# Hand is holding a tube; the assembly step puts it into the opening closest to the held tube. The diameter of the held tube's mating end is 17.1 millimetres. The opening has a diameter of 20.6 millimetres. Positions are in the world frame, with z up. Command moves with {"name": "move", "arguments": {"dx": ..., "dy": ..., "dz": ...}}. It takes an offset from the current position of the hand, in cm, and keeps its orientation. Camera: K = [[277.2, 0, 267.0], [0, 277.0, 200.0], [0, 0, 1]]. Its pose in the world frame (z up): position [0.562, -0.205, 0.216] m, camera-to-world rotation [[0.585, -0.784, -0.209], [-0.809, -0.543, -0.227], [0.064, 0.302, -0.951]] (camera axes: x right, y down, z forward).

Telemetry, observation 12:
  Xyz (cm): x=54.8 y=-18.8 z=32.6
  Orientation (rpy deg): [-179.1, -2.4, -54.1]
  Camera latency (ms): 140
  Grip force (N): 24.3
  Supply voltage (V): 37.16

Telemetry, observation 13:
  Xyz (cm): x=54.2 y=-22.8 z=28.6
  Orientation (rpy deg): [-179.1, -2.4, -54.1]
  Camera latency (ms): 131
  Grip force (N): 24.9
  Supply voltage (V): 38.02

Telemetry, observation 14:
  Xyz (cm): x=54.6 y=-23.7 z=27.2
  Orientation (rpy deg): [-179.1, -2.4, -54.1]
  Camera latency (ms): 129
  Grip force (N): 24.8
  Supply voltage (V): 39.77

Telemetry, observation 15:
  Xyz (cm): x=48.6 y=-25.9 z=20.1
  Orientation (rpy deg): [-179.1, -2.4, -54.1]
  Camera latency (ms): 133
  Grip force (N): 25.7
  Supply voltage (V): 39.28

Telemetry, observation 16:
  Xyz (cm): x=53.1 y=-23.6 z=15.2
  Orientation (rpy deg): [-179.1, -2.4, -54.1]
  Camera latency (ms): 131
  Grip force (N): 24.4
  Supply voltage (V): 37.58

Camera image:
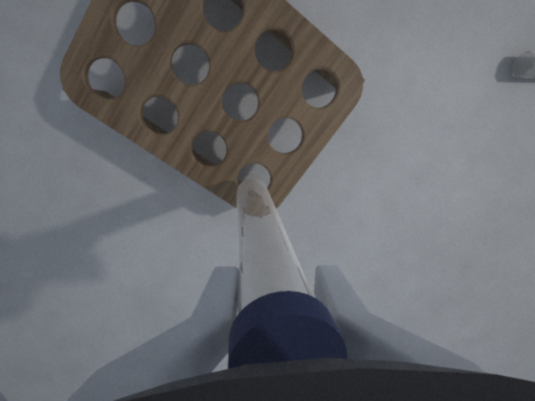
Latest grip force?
24.4 N
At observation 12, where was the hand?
x=54.8 y=-18.8 z=32.6
